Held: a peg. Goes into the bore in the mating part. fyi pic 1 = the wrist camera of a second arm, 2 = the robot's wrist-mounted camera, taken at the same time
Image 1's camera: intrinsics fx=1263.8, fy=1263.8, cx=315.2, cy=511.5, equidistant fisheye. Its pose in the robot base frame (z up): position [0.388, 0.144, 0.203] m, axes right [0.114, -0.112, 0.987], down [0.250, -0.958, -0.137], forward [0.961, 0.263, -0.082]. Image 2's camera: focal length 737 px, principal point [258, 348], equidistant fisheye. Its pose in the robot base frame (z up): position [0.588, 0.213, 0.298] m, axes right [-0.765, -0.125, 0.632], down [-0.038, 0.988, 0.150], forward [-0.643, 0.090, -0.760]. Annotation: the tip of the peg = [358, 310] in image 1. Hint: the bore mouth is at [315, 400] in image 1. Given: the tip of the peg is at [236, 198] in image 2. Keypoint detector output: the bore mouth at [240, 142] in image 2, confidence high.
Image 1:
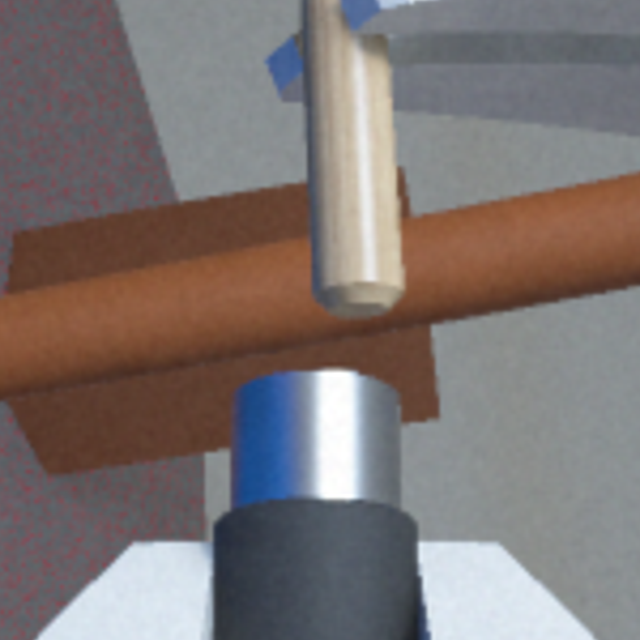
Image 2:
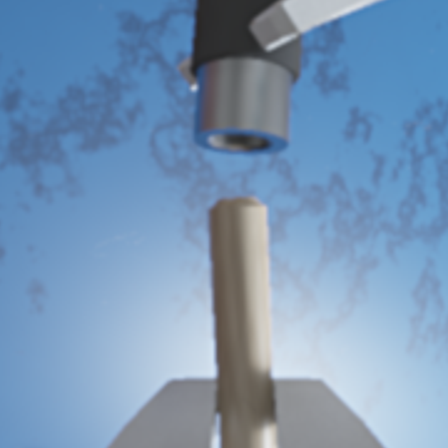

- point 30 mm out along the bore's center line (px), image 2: [231, 310]
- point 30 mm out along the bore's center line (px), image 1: [315, 148]
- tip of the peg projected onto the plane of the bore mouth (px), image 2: [240, 133]

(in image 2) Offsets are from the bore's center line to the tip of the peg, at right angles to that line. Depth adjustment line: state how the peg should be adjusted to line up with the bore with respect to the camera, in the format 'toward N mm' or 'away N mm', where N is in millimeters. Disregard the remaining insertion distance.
away 5.6 mm

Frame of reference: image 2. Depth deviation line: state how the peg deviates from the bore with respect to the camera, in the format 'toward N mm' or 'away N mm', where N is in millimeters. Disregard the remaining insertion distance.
toward 5.6 mm

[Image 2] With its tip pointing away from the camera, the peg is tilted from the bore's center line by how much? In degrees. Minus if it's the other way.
-6
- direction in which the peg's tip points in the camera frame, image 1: [0.04, 0.99, -0.11]

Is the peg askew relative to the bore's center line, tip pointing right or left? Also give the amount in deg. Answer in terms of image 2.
6 degrees left
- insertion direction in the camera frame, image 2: [0.05, -1.00, 0.00]
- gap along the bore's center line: 11.5 mm
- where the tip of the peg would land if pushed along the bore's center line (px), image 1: [360, 410]
